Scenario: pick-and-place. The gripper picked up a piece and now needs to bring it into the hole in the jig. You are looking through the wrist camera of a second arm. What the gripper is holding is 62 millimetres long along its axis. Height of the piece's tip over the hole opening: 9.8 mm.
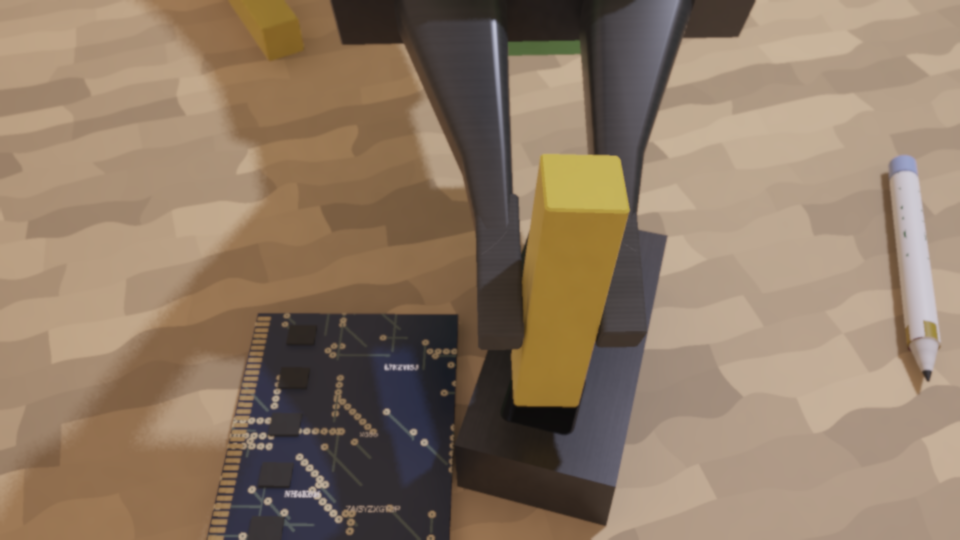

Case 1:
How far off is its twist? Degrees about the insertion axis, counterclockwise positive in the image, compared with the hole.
+17

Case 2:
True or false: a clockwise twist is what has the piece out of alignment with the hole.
False

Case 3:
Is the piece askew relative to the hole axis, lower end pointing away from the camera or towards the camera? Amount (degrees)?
Towards, 1°

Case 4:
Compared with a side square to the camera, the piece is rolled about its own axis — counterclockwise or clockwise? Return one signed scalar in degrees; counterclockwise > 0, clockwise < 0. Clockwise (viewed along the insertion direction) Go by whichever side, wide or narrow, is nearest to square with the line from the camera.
+13

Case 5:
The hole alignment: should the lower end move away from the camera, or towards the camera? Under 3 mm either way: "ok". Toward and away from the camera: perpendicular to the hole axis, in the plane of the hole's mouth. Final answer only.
ok

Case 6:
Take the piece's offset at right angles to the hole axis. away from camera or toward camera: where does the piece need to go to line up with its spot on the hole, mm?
away from camera, 1.6 mm

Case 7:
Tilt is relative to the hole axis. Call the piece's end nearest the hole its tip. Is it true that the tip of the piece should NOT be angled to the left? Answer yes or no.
yes

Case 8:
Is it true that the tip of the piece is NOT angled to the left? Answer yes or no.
no
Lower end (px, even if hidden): (544, 379)
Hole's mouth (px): (543, 396)
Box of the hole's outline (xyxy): [500, 361, 585, 435]
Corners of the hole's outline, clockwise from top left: (518, 361), (585, 376), (570, 435), (500, 417)
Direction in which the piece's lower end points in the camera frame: [-0.06, 0.65, 0.75]
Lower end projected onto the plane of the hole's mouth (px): (542, 402)
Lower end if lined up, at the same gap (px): (545, 373)
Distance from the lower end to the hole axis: 1.6 mm
